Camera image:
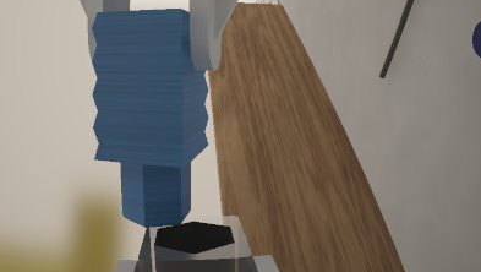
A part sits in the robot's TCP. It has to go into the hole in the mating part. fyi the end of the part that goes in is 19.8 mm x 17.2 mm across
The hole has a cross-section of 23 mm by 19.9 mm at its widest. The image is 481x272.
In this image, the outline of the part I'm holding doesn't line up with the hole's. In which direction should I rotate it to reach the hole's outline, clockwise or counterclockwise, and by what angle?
Counterclockwise, 15°.
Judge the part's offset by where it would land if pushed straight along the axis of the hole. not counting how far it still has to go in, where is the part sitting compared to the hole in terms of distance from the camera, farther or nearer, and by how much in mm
farther, 10.9 mm
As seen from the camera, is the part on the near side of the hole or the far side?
far
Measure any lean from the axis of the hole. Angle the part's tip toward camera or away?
toward
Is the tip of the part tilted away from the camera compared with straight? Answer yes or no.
yes
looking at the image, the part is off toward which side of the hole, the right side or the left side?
the left side
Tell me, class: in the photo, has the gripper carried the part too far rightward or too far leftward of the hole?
It has carried it too far leftward.
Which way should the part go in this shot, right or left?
It should go right.
